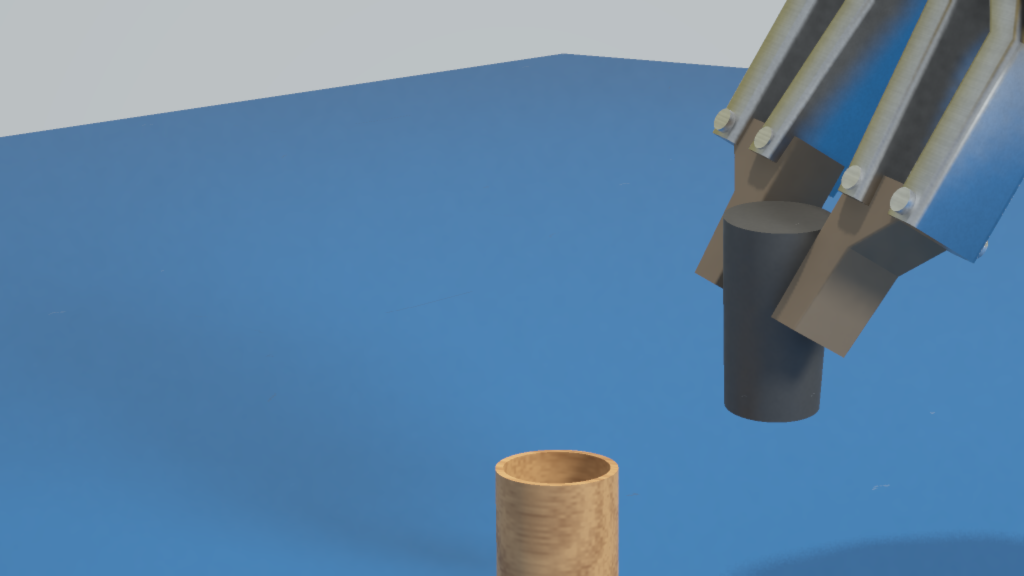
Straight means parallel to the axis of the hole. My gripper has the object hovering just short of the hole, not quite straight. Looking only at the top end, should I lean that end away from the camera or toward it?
Away from the camera.

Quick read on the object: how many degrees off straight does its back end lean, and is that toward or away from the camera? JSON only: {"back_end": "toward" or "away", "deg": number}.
{"back_end": "toward", "deg": 7}

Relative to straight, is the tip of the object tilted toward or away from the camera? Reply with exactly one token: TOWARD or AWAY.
AWAY

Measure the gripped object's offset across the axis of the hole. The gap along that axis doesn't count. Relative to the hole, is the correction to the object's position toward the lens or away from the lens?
Toward the lens

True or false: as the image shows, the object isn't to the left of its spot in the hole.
True

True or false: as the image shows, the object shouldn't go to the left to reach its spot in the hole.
False
